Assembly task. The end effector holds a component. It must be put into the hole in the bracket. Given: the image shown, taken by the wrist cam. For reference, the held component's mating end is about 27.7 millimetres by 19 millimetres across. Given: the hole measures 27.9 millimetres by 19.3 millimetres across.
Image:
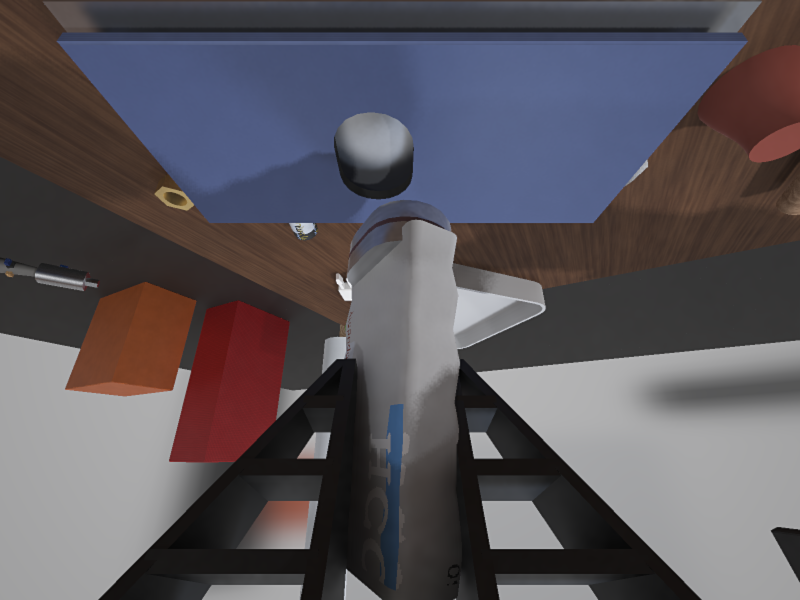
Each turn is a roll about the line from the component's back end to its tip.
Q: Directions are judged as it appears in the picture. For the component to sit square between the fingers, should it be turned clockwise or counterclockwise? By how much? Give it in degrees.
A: 30° counterclockwise
